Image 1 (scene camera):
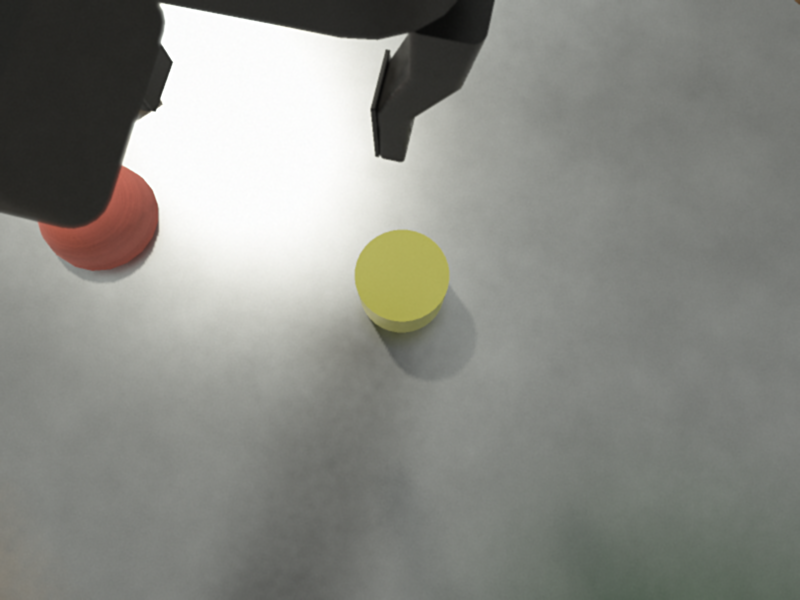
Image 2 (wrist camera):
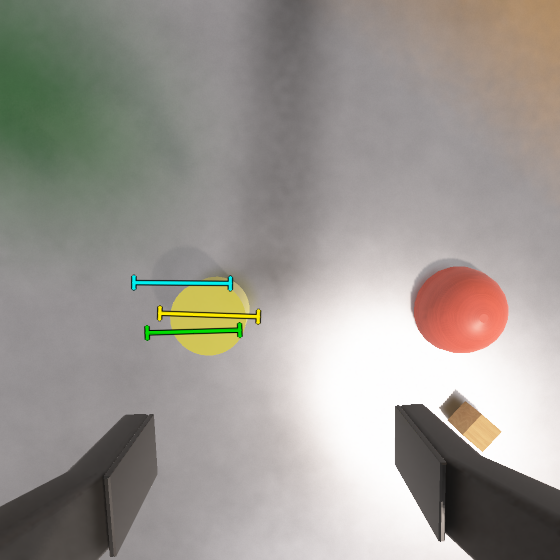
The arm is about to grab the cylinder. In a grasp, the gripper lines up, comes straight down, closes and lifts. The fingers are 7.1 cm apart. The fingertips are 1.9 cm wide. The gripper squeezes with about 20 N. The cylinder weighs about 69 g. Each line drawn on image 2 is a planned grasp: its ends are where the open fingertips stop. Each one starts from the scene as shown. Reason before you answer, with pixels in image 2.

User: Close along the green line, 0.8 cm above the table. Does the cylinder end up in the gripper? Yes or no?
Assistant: Open fingertips: (147, 332) and (239, 330)
Way in: a finger hits the cylinder at (237, 326).
Answer: No

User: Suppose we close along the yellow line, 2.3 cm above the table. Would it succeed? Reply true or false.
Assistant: Open fingertips: (159, 313) and (258, 316)
Way in: clear.
The fingers overlap it by 1.4 cm from their tips.
Width at the pads: 5.1 cm
Once gripped, the pads press on it head-on.
Weight: about 69 g
Center of mass: (212, 313), 0.0 cm horizontally from the middle of where it's gripped
The pads can hold that.
Answer: true
